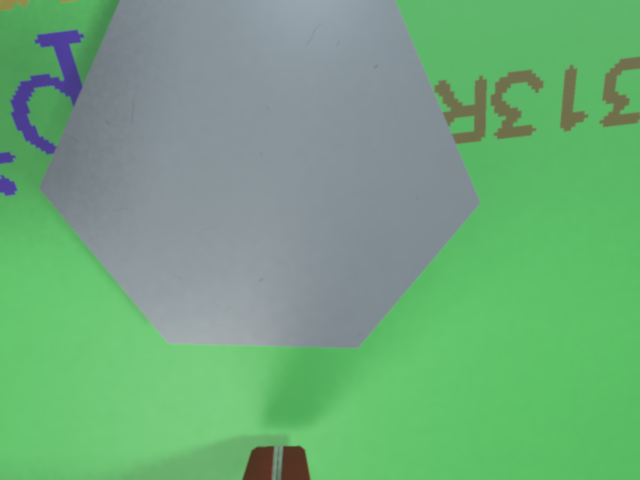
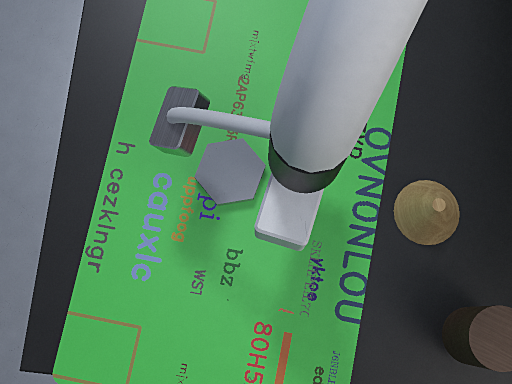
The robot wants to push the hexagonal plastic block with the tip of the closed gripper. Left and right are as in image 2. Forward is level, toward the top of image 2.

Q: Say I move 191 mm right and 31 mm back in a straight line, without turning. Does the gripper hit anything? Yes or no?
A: Yes
